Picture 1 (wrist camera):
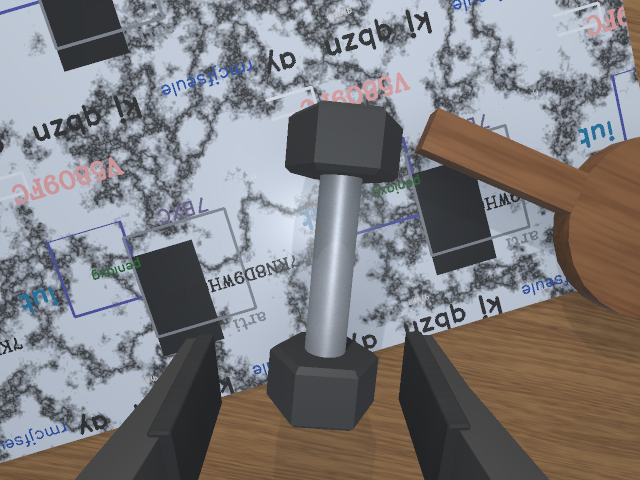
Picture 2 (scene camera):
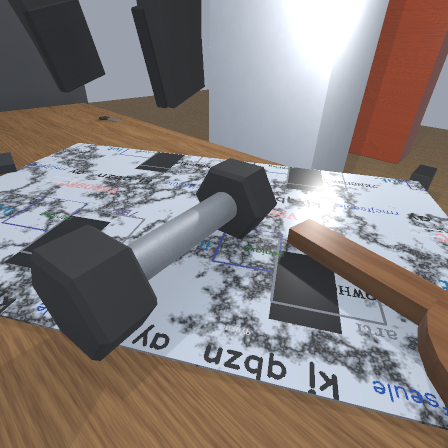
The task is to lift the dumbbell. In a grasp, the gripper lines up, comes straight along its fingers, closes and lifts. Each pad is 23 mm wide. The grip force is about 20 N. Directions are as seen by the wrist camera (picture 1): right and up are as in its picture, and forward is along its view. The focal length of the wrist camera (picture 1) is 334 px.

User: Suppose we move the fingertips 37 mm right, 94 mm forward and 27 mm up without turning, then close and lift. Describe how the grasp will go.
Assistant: A finger hits the dumbbell on the way in.
